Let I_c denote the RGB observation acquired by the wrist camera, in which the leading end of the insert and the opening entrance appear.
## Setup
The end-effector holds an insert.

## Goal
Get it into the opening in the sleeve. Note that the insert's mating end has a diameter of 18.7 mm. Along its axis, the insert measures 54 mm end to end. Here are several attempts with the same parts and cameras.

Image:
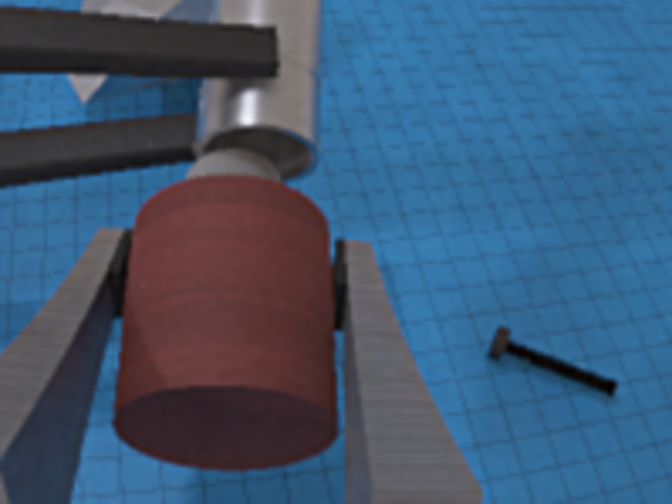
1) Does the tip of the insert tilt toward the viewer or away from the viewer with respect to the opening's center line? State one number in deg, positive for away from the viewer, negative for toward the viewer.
11.7

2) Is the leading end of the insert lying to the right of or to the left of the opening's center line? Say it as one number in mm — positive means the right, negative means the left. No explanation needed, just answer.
-4.1

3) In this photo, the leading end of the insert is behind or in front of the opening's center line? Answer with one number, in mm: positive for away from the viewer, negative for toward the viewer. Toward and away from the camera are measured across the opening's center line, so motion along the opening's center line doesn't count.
5.7
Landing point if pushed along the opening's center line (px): (234, 169)

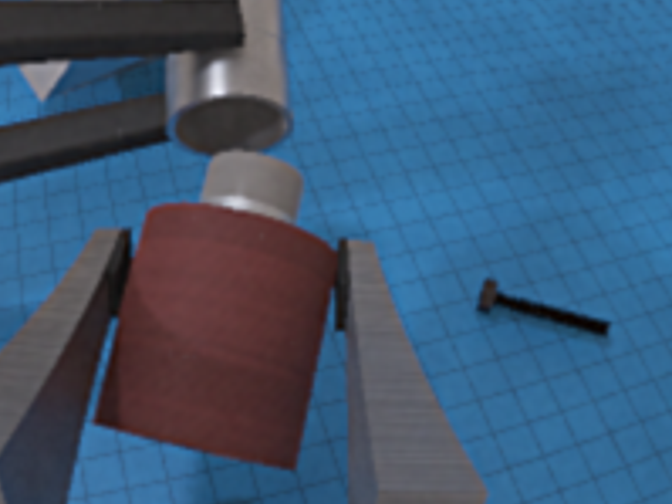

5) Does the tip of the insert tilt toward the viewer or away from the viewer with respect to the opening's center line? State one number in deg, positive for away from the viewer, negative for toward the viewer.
-6.6

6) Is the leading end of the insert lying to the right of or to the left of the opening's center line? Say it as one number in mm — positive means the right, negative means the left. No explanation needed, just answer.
4.8

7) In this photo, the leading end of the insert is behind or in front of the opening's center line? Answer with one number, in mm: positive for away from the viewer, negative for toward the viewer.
4.8
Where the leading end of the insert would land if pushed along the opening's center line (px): (256, 140)

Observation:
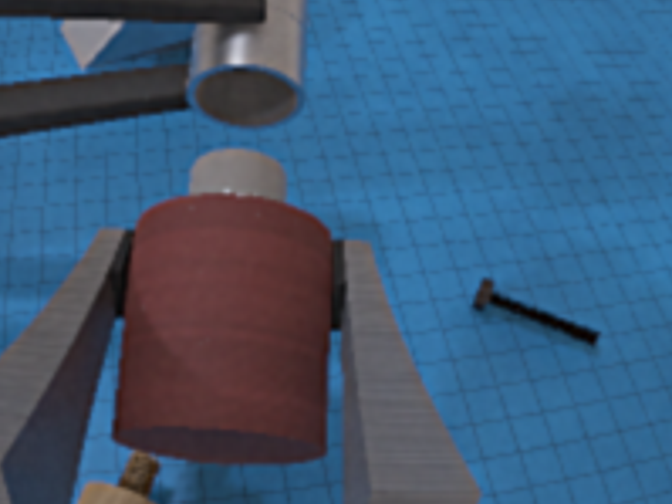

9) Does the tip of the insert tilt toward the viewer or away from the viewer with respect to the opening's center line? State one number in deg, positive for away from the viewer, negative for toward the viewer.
0.0

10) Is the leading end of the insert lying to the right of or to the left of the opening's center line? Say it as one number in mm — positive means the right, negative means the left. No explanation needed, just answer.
0.0

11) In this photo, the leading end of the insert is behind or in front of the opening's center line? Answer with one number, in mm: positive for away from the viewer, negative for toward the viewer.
0.0
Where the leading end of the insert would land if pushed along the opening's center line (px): (245, 98)

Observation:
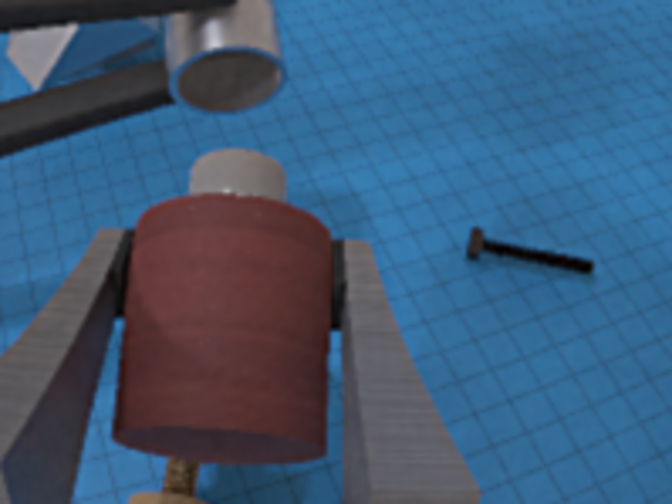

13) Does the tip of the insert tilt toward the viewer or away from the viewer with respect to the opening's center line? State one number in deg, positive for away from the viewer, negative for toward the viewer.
0.1

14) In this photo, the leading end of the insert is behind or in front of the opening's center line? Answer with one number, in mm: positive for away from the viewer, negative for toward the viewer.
2.0
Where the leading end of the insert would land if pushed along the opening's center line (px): (228, 88)

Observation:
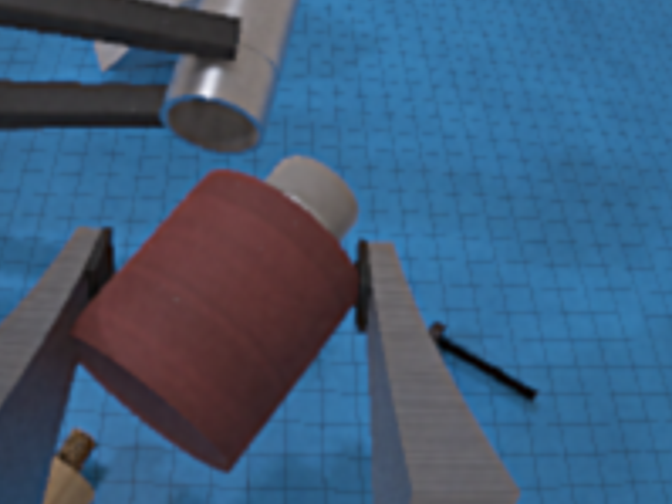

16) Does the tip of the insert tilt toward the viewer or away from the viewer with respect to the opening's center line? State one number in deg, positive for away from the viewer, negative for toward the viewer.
0.2

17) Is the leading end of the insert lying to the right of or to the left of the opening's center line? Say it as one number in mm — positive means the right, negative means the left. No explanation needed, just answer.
25.2

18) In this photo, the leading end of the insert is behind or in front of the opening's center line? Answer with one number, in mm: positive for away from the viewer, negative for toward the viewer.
-18.9
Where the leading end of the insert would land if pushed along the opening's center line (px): (337, 111)

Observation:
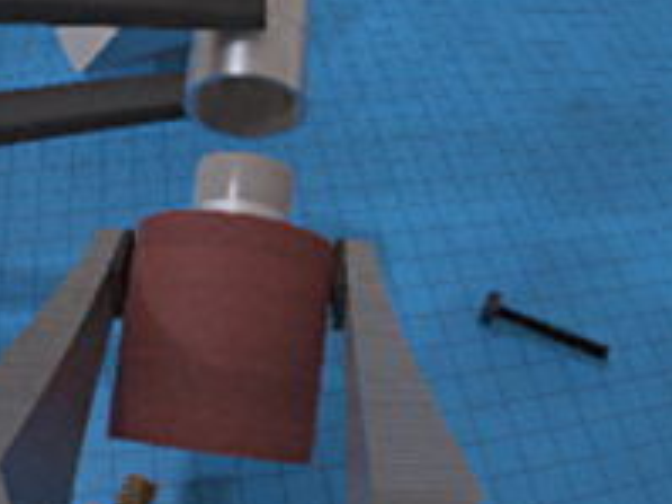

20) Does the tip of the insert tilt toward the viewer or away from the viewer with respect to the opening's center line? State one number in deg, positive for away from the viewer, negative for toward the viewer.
-9.3

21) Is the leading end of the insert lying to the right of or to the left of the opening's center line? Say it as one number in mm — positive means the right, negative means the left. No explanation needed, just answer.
1.2

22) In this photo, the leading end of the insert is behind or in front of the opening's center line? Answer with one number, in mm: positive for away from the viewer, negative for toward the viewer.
2.3
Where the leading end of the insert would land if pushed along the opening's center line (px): (251, 115)

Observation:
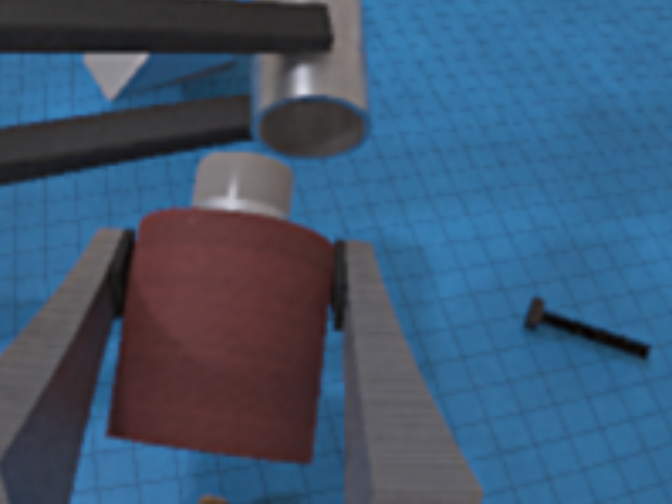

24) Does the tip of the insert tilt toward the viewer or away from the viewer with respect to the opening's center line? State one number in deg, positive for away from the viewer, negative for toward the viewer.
-9.4

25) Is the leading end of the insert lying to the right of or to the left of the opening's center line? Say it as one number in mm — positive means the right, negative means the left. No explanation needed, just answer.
-12.7

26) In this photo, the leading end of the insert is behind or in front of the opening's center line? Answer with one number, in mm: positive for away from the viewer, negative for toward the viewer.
-1.7
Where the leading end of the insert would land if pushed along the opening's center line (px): (247, 125)

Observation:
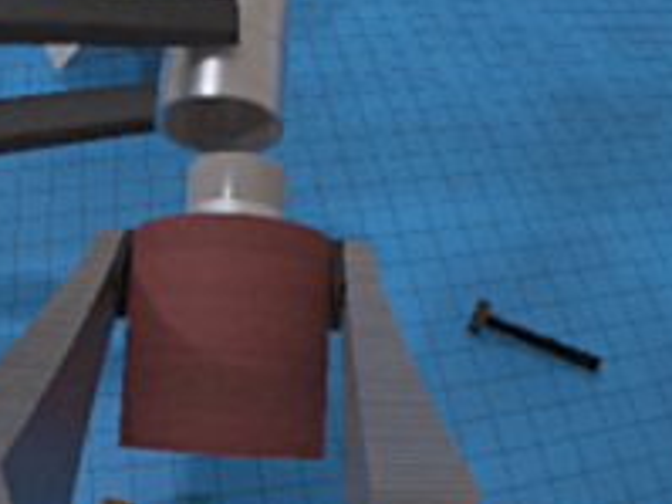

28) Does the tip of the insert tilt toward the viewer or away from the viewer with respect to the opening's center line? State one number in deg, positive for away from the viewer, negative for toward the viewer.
-6.9

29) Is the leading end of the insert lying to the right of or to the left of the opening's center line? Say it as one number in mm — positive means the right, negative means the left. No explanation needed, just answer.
4.4

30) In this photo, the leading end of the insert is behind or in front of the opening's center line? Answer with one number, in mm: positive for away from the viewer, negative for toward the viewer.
6.4
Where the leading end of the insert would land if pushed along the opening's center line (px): (240, 145)
